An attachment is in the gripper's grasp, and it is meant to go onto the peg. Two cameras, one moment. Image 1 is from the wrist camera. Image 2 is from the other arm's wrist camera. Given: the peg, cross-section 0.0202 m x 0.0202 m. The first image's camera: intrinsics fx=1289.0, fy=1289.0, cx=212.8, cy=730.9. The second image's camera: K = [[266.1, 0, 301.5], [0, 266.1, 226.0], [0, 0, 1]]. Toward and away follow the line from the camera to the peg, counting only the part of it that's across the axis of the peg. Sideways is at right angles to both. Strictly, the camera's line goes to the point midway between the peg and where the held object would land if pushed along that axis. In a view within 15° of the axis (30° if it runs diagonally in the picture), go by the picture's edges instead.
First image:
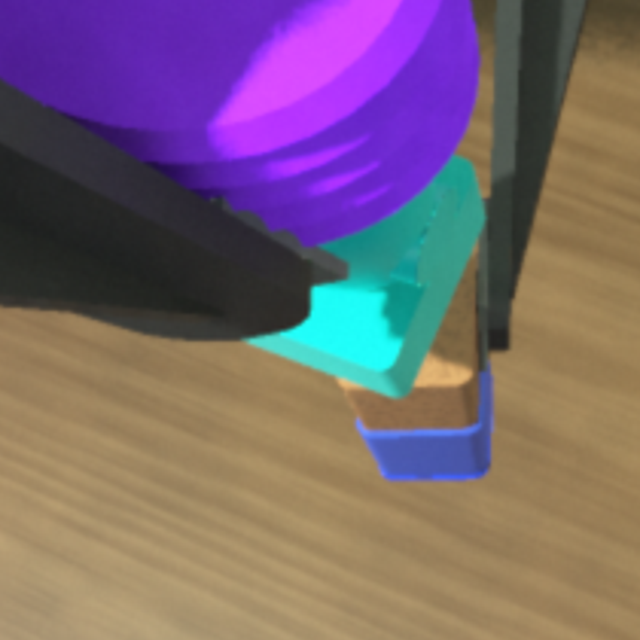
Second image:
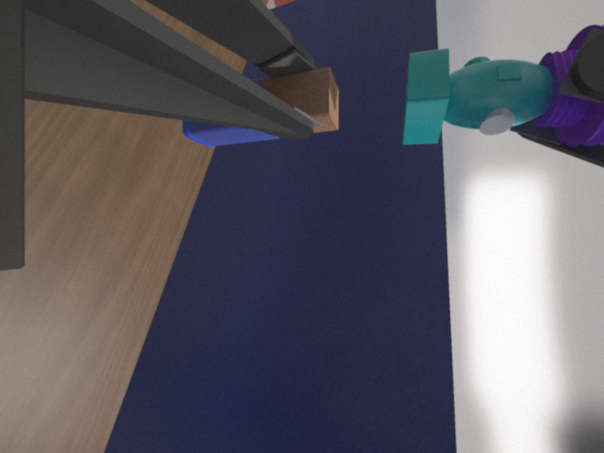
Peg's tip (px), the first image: (404, 318)
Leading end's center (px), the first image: (356, 274)
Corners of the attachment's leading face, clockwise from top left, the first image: (307, 149), (490, 209), (406, 403), (230, 336)
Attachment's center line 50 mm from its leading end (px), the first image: (252, 90)
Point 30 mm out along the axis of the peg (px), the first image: (384, 248)
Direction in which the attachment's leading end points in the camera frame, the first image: [0.29, -0.01, 0.96]
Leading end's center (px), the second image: (405, 101)
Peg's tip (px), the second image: (334, 100)
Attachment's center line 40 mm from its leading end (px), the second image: (522, 92)
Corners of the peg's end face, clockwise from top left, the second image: (329, 64), (338, 88), (338, 131), (329, 114)
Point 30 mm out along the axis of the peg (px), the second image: (407, 89)
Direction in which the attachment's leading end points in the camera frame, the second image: [-0.94, -0.06, 0.32]
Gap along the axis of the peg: 29.5 mm
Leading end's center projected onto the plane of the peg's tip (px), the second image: (335, 111)
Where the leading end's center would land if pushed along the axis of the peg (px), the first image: (380, 340)
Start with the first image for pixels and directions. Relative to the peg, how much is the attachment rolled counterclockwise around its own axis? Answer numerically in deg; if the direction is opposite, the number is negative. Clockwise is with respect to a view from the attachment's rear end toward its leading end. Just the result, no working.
-23
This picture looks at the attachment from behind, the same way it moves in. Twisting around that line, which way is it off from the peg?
Clockwise.
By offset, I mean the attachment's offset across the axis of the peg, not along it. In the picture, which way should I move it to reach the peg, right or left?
right
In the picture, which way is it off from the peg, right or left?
left
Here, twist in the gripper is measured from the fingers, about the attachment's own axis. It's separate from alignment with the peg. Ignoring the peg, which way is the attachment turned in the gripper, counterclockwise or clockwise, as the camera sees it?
It's turned clockwise in the gripper.
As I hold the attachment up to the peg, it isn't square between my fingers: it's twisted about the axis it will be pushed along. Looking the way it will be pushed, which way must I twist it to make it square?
Counterclockwise
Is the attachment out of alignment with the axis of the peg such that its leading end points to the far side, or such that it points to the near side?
Near side
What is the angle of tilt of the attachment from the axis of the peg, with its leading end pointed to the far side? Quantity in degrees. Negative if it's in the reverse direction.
-2
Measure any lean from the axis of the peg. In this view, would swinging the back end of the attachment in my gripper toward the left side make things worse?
Yes
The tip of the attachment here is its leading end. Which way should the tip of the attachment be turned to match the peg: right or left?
Left
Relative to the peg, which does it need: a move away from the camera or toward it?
away
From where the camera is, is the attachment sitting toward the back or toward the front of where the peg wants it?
front
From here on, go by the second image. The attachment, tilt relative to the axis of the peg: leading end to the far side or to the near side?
Far side
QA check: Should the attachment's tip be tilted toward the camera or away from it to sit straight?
The tip should be tilted 2° toward the camera.
